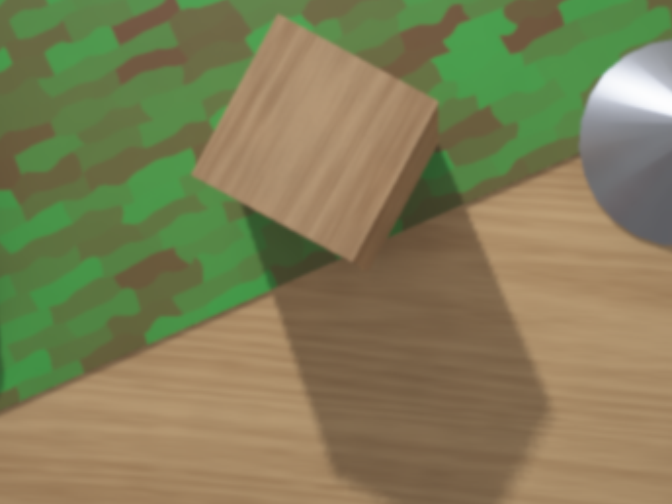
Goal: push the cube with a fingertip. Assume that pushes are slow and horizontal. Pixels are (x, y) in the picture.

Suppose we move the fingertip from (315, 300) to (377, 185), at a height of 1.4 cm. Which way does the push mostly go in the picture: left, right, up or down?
up

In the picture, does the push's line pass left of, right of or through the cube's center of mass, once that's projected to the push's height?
Right of it

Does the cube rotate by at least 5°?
Yes.
